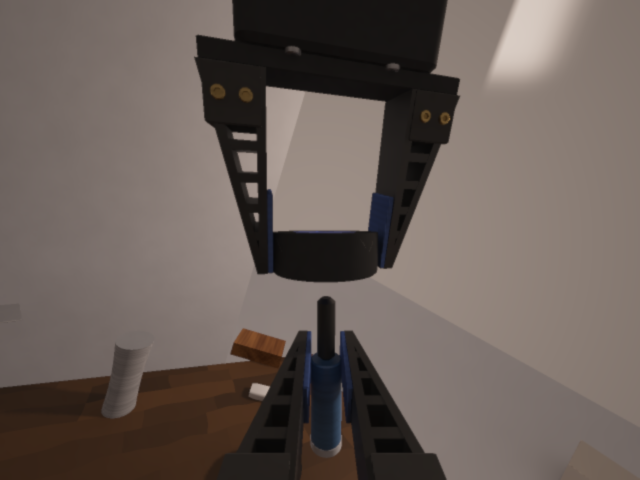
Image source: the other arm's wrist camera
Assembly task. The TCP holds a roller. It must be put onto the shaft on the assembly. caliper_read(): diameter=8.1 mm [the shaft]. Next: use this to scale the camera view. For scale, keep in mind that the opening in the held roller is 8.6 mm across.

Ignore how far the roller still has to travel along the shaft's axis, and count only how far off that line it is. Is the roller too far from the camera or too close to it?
Too far from the camera, by 3.9 mm.
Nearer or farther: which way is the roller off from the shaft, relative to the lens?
Farther
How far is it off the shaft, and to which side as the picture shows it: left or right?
0.7 mm to the left
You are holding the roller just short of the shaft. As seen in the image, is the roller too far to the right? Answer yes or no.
No
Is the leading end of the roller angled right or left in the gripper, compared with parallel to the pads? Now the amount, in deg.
0°
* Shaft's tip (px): (326, 297)
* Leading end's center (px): (324, 270)
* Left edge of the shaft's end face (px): (321, 297)
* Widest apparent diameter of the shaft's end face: 10 px
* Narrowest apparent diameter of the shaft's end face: 3 px
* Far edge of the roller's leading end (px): (324, 262)
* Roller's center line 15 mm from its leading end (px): (324, 237)
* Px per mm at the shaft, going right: 2.3
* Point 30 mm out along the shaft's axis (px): (326, 229)
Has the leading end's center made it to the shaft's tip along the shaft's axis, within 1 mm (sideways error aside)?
No
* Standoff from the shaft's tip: 11.4 mm
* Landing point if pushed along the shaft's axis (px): (324, 294)
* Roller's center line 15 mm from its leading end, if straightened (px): (324, 237)
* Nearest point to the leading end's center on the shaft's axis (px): (326, 272)
